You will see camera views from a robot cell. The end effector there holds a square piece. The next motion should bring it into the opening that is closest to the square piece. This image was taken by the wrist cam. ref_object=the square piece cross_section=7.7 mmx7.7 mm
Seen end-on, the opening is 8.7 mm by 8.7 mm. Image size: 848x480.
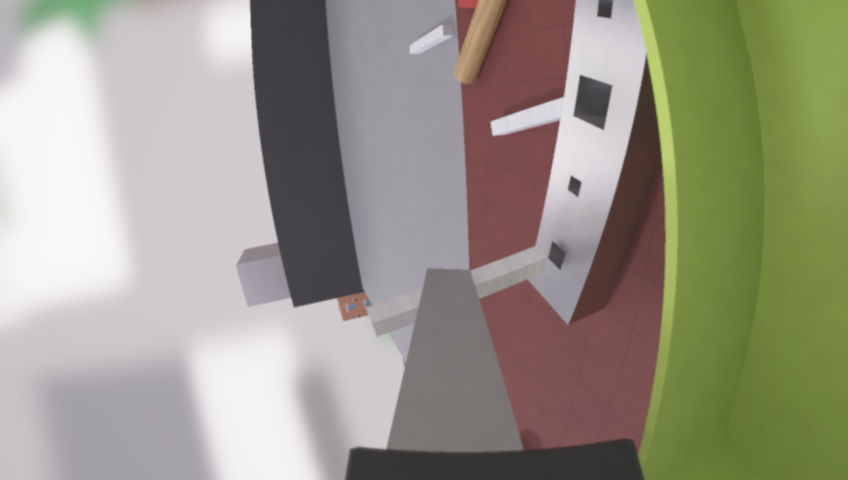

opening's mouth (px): [556, 255]
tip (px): [540, 258]
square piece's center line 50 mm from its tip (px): [423, 304]
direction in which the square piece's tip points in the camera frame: [0.92, -0.30, 0.24]
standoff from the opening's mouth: 5.6 mm
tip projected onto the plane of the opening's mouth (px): [551, 255]
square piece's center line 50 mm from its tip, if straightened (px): [422, 290]
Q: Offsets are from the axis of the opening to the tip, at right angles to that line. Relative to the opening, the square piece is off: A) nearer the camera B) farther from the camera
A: B
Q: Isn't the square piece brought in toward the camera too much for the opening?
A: No
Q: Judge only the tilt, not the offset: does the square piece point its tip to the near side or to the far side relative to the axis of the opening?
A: near side
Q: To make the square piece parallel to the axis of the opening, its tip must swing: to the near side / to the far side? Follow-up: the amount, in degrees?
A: far side, 6.0 degrees
